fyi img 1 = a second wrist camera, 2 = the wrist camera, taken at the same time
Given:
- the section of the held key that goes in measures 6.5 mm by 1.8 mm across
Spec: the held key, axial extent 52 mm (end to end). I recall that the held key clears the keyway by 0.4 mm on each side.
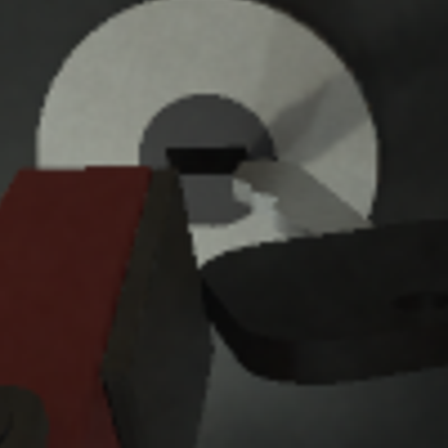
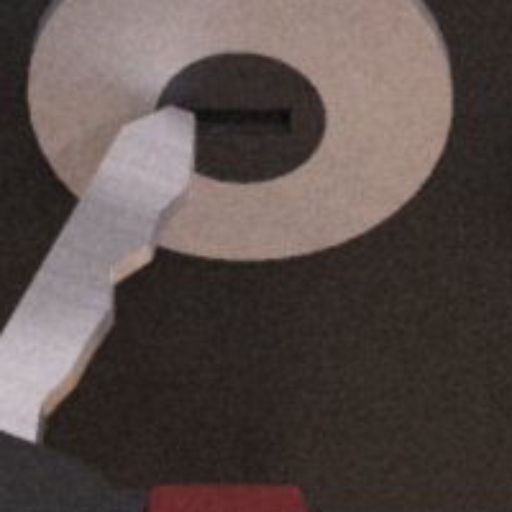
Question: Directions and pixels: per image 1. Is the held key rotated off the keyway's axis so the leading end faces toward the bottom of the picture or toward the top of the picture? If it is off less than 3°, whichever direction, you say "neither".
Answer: neither
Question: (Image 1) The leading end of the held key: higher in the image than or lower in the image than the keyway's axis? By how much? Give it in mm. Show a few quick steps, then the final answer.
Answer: Leading end at (253, 170), keyway at (207, 161)
Gap along the axis ≈ 0.6 mm
Pushed straight in, it lands at (254, 168)
Its miss has a component of 7.9 px toward the bottom of the picture
Scale that way ≈ 10.7 px/mm
Offset = 7.9 / 10.7 = 0.7 mm
=> Lower, 0.7 mm
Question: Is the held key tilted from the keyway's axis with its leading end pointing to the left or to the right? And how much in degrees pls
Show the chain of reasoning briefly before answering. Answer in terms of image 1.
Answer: Leading end at (253, 170)
50 mm back along its center line: (438, 335)
If it were straight, that would be at (116, 392)
The difference has a component of 313.9 px to the right
At about 16.13 px/mm, that's 313.9 / 16.13 = 19.5 mm
Its tail end leans asin(19.5 / 50) = 23° that way, so its leading end points to the left
=> Left, 23°
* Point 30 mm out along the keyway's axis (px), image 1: (127, 270)
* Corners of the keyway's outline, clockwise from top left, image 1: (166, 148), (247, 146), (248, 173), (168, 175)
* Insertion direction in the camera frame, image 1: [-0.01, -0.21, 0.98]
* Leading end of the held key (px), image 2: (183, 119)
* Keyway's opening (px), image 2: (241, 121)
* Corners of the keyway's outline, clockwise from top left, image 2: (190, 108), (291, 108), (290, 135), (192, 135)
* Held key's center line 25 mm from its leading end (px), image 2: (25, 397)
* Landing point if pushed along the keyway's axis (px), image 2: (183, 113)
